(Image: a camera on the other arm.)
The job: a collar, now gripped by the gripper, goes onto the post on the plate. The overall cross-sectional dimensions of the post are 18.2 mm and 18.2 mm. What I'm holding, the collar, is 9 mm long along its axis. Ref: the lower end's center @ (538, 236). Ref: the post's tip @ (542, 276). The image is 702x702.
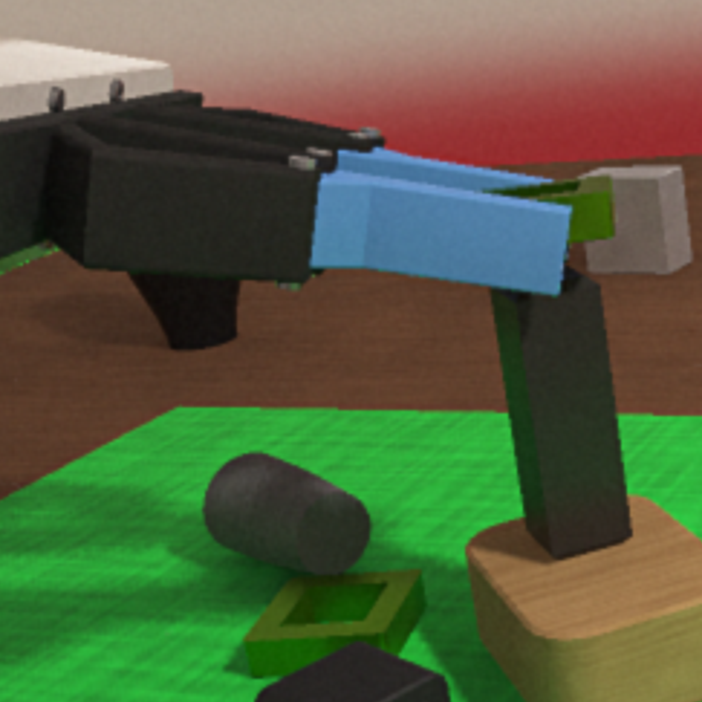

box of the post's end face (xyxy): [499, 263, 586, 289]
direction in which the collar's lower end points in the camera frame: [0.11, 0.97, 0.23]
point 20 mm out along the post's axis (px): (528, 180)
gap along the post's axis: 0.85 cm
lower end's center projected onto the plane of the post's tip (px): (543, 276)

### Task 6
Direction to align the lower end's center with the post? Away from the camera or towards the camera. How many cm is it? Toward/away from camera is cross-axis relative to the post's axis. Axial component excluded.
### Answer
Can't tell exactly from this view: probably between 0.40 cm towards and 0.70 cm away. A closer look or another angle would help.

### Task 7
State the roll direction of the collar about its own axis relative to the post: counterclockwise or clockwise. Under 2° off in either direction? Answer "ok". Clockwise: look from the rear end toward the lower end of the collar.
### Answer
clockwise

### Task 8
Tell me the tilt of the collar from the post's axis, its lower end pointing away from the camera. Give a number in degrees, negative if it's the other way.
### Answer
-4
